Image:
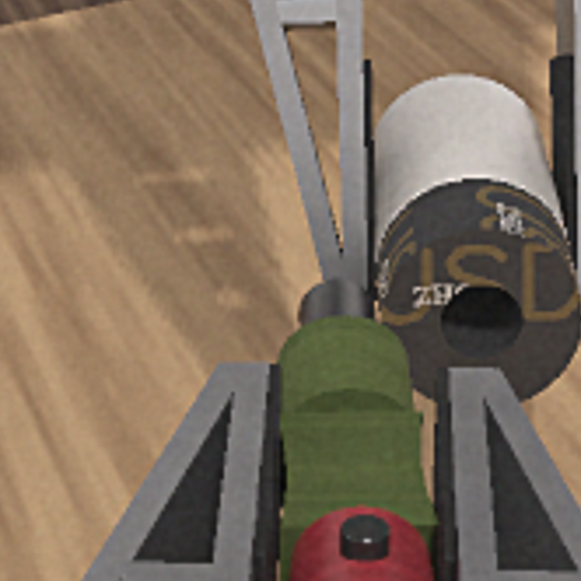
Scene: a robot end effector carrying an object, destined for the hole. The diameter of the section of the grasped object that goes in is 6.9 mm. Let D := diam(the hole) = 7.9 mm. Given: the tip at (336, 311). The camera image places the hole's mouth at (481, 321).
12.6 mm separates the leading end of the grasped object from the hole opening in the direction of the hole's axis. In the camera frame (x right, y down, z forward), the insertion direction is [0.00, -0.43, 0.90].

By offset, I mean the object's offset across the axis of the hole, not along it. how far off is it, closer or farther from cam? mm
closer, 8.7 mm

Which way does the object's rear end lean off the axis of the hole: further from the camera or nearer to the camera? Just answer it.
further

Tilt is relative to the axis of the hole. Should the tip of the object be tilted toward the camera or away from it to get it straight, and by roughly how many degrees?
Away from the camera, 2°

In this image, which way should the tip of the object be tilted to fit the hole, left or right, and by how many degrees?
Right, 2 degrees

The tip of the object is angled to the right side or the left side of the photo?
It is angled to the left side.
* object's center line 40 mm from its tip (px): (360, 572)
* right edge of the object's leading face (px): (375, 307)
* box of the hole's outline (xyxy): [440, 284, 522, 358]
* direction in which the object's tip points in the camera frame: [-0.04, -0.46, 0.89]
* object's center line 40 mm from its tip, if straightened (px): (341, 557)
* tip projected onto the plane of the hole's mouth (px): (335, 251)
